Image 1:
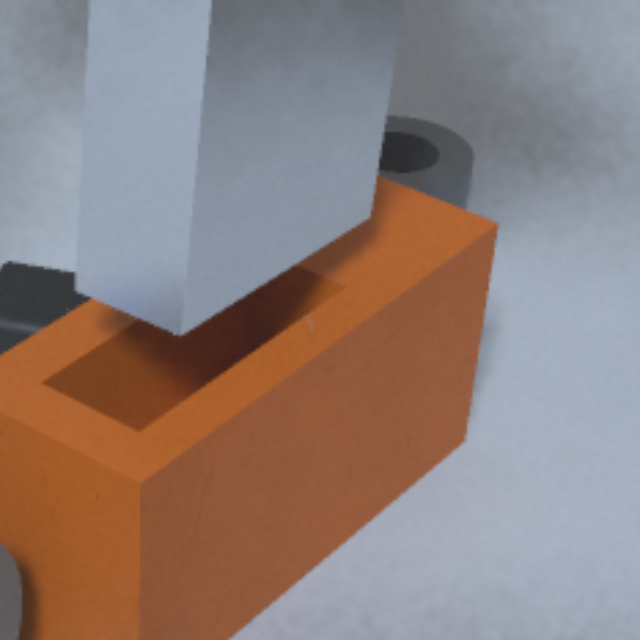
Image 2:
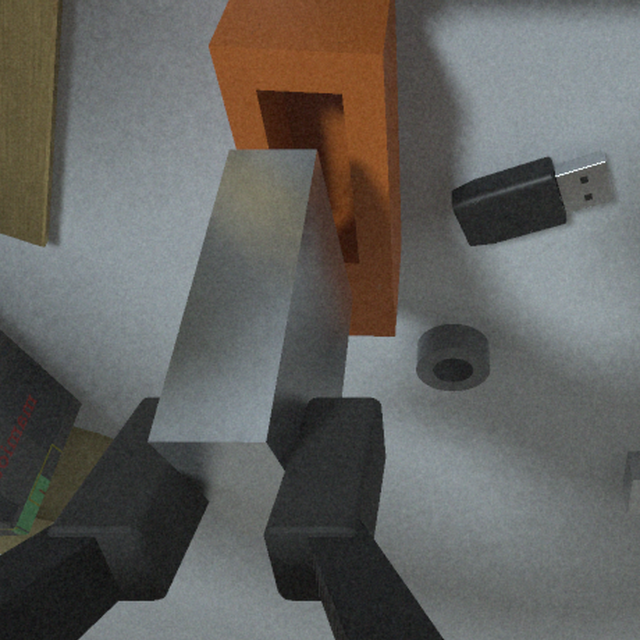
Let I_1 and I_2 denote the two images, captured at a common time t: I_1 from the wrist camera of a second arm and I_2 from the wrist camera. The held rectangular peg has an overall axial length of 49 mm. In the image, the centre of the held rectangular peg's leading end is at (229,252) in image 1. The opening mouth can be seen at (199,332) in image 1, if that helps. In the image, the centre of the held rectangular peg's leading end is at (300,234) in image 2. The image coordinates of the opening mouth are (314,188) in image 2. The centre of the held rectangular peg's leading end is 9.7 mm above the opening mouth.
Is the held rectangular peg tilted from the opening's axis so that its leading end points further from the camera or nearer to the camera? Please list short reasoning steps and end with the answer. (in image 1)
If it were straight, the held rectangular peg would be seen about 60° from end-on
It's seen about 63° from end-on
Its rear end leans 63 - 60 = 3° further from the camera, so its leading end points nearer to the camera
Answer: nearer

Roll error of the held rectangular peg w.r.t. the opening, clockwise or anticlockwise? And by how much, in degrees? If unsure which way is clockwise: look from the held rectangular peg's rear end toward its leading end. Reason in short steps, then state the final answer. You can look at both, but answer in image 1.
Across its leading end, its midline runs from (179,232) to (281,272)
Matched to the opening, that would run from (181,230) to (279,274)
So it's rolled about 3° anticlockwise
Answer: anticlockwise, 3°

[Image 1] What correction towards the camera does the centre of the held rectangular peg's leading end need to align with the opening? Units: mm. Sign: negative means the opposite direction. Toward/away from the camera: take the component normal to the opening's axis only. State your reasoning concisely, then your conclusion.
Image 1: leading end at (229,252), opening at (199,332)
Image 2: leading end at (300,234), opening at (314,188)
Let g be the gap along the axis, d the offset away from image 1's camera, and s the offset to the right in image 1
s ≈ 2.9 mm
In image 1 it looks 8.7 mm out along the axis: 0.84 g + 0.54 d = 8.7
In image 2 it looks -0.9 mm across the axis (right is positive): 0.8 d - 0.6 s = -0.9
Solving: g = 9.7 mm, d = 1.0 mm
Answer: 1.0

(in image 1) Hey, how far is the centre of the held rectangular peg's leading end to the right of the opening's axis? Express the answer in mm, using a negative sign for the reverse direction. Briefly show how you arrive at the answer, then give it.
Leading end at (229,252), opening at (199,332)
Gap along the axis ≈ 9.7 mm
Pushed straight in, it lands at (226,328)
Its miss has a component of 26.3 px to the right
Scale that way ≈ 8.95 px/mm
Offset = 26.3 / 8.95 = 2.9 mm
Answer: 2.9
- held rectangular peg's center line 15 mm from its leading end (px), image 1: (244,120)
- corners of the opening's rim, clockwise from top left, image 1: (40,382), (252,246), (346,286), (139,432)
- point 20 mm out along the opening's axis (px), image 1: (205,169)
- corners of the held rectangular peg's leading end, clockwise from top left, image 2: (229,149), (316,149), (352,298), (287,298)
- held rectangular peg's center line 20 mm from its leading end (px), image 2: (283,326)
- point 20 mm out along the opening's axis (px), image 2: (299,265)
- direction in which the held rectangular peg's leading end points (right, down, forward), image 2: [0.00, -0.86, 0.51]
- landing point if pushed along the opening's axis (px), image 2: (307,199)

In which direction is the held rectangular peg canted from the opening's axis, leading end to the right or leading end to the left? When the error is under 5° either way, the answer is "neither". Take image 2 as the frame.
neither

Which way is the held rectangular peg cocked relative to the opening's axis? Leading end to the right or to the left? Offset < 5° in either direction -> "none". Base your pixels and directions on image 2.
none
